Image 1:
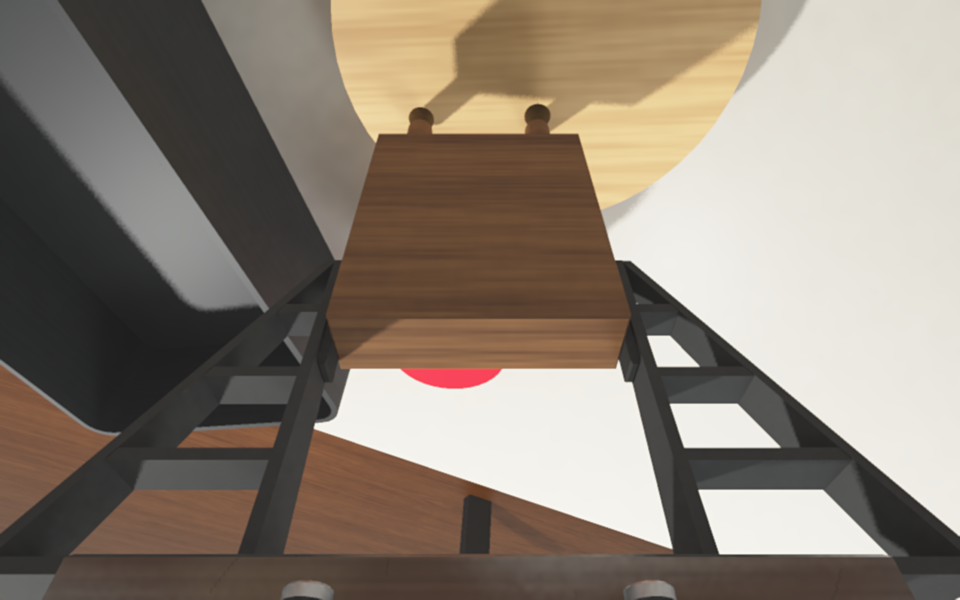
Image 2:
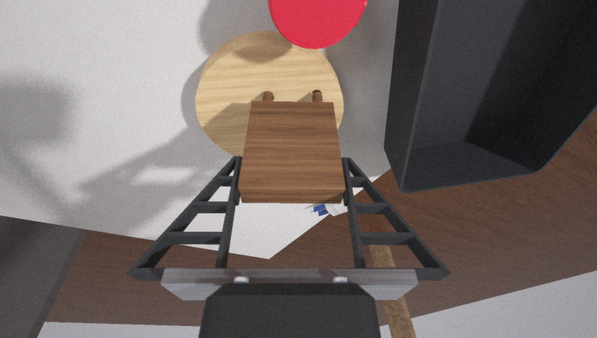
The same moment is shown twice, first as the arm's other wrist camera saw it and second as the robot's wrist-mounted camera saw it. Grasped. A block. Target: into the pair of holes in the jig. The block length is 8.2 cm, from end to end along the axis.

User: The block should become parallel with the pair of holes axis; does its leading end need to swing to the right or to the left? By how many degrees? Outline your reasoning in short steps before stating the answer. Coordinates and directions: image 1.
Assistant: Leading end at (478, 130)
50 mm back along its center line: (478, 235)
If it were straight, that would be at (465, 239)
The difference has a component of 12.7 px to the right
At about 4.53 px/mm, that's 12.7 / 4.53 = 2.8 mm
Its back end leans asin(2.8 / 50) = 3° that way, so its leading end points to the left
Final answer: right, 3°

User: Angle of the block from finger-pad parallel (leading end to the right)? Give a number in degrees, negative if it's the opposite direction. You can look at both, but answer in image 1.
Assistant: 0

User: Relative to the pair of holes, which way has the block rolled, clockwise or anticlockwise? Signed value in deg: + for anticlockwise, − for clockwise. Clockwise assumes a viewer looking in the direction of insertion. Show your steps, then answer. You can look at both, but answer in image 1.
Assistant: Across its leading end, its midline runs from (408, 130) to (548, 130)
Matched to the pair of holes, that would run from (409, 133) to (548, 126)
So it's rolled about 3° clockwise
Final answer: -3

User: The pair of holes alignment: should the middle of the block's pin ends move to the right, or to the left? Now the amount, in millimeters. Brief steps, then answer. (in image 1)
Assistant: Leading end at (478, 130), pair of holes at (478, 117)
Gap along the axis ≈ 2.6 mm
Pushed straight in, it lands at (479, 125)
Its miss has a component of 1.2 px to the right
Scale that way ≈ 3.45 px/mm
Offset = 1.2 / 3.45 = 0.3 mm
Final answer: left, 0.3 mm

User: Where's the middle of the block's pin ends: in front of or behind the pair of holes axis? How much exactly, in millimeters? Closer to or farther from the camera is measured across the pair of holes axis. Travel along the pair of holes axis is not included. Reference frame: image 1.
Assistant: behind, 2.5 mm

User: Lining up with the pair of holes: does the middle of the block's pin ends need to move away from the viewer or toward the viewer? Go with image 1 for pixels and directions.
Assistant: toward

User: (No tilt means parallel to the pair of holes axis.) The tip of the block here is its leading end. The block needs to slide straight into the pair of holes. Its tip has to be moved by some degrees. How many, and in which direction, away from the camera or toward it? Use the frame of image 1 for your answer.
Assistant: 2 degrees, toward the camera.

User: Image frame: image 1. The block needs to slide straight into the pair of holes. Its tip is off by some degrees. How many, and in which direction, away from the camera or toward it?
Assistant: 2 degrees, away from the camera.

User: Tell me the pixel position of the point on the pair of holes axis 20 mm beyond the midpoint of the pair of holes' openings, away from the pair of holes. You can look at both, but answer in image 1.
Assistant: (474, 153)

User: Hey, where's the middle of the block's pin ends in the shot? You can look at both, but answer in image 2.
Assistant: (292, 95)

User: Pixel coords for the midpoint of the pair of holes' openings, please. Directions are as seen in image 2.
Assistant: (292, 95)

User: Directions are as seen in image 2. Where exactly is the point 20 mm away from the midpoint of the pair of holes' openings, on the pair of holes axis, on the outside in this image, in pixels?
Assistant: (294, 114)

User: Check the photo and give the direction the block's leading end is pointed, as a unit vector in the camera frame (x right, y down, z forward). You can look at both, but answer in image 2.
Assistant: [-0.01, -0.79, 0.62]

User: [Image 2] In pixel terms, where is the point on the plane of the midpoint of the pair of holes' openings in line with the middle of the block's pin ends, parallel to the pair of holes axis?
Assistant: (292, 92)

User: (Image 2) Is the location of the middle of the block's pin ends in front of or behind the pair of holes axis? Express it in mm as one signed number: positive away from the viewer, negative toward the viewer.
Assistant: -2.5

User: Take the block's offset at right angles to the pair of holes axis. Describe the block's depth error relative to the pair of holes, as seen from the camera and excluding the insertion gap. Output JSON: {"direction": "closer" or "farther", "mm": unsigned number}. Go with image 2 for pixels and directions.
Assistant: {"direction": "closer", "mm": 2.5}
